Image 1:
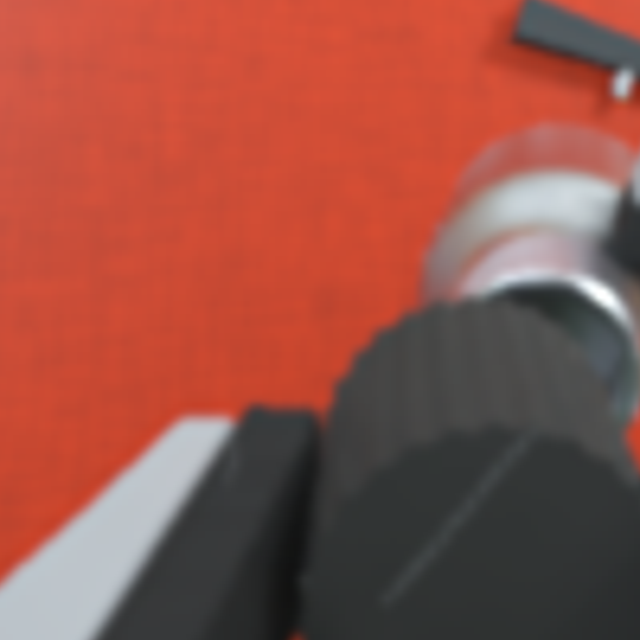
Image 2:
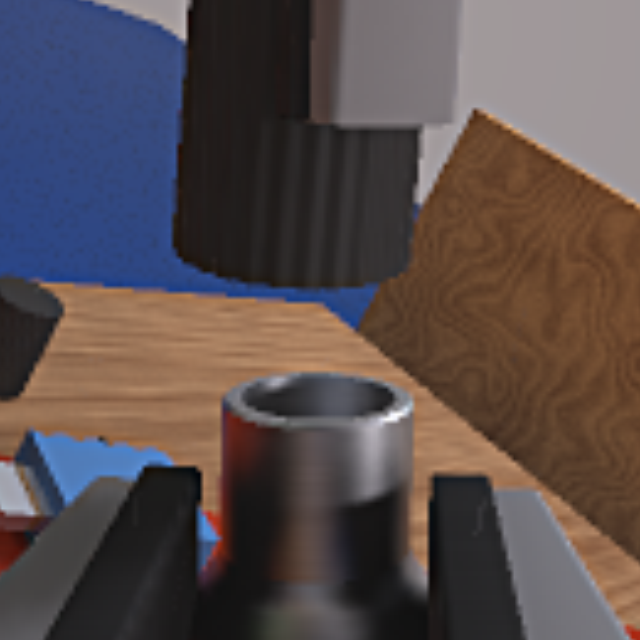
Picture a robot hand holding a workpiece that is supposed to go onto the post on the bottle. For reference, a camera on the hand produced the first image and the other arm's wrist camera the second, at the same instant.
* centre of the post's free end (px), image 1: [541, 376]
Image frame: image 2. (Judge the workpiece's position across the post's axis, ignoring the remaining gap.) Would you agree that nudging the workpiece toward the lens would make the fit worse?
No
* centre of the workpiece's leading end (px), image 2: [291, 251]
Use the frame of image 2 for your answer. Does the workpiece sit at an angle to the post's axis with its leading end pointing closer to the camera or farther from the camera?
farther
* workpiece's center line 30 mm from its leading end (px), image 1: [491, 614]
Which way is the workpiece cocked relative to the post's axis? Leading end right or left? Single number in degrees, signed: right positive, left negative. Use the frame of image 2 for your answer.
-3
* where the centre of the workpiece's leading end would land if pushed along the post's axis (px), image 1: [481, 388]
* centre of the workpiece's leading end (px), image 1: [468, 444]
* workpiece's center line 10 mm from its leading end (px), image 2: [299, 156]
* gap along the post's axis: 14 mm
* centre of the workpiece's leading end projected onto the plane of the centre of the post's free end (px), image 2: [288, 383]
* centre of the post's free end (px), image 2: [318, 396]
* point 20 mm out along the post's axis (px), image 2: [322, 195]
